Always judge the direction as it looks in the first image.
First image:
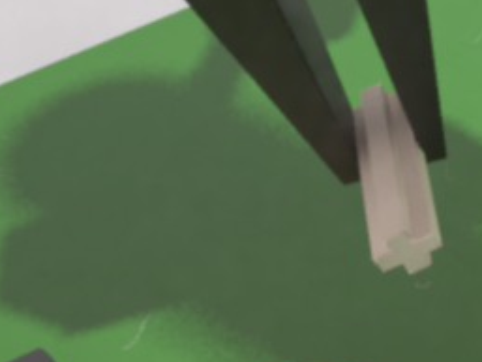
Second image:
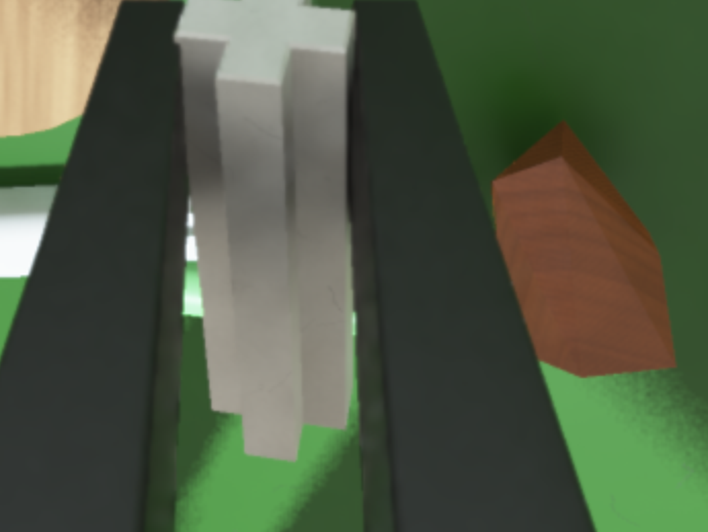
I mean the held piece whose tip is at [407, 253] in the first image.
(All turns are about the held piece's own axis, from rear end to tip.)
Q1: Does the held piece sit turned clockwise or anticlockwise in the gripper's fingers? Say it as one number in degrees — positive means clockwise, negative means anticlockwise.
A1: -11
